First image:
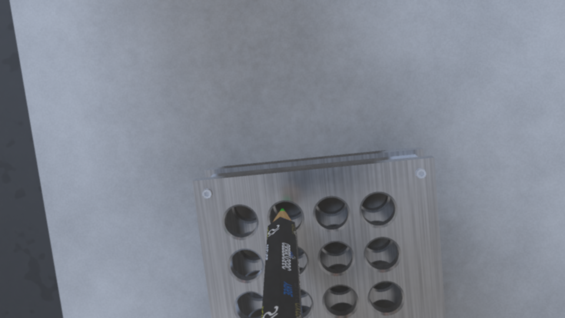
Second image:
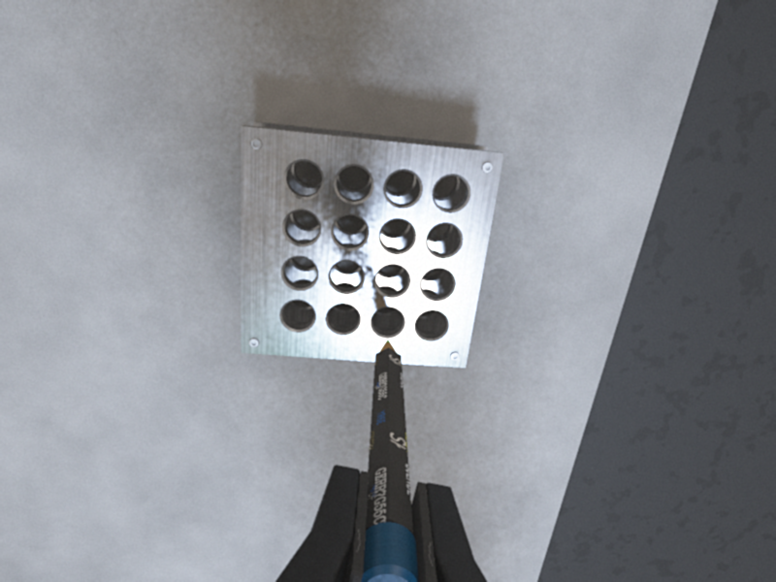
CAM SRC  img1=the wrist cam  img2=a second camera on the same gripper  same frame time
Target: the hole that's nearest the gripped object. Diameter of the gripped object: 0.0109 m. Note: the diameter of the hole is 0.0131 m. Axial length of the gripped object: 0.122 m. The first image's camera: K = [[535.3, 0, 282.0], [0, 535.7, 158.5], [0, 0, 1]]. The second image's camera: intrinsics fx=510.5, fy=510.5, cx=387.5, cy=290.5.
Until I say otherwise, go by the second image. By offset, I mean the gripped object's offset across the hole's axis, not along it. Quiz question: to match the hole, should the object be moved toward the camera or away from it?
Toward it
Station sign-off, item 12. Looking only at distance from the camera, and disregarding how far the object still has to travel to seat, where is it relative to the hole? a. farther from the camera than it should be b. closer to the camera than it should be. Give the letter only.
a
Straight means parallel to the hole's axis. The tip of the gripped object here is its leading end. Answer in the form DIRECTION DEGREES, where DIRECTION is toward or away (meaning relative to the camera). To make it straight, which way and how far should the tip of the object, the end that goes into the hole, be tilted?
toward 6.8
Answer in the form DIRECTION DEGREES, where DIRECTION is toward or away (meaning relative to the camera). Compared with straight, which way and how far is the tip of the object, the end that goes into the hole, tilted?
away 6.8
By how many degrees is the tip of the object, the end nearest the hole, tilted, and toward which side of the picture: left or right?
2.3° to the right
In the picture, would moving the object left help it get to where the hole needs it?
No
